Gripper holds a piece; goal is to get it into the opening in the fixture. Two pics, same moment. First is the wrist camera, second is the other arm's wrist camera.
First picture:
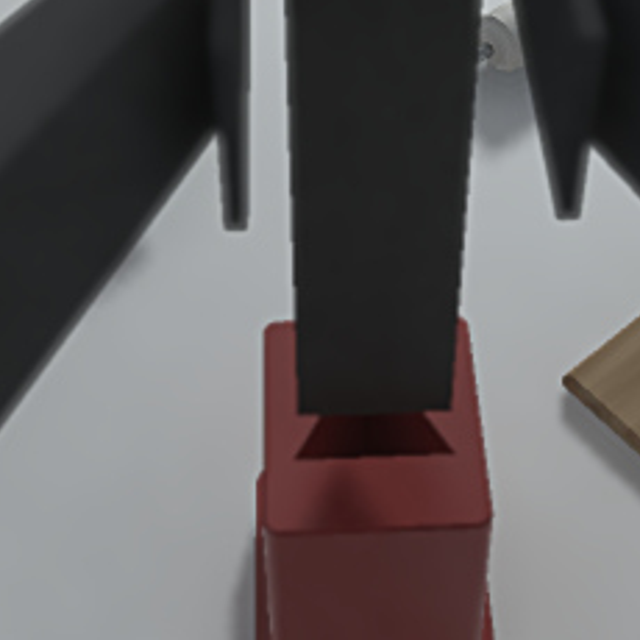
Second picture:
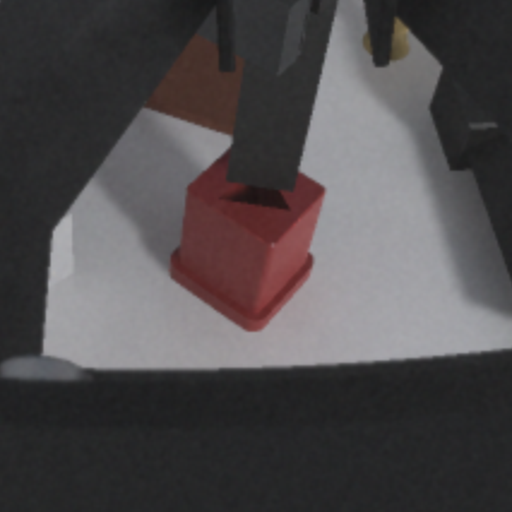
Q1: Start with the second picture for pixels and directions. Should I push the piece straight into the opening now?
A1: Yes. It's lined up and straight, so slide it straight in.
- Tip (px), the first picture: (371, 375)
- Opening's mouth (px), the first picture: (371, 415)
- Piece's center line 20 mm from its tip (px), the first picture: (374, 241)
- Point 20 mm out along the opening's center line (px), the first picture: (372, 289)
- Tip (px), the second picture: (261, 171)
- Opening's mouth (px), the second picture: (257, 188)
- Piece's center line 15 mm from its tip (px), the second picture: (270, 128)
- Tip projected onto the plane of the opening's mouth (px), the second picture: (258, 189)
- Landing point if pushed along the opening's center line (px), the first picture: (371, 413)
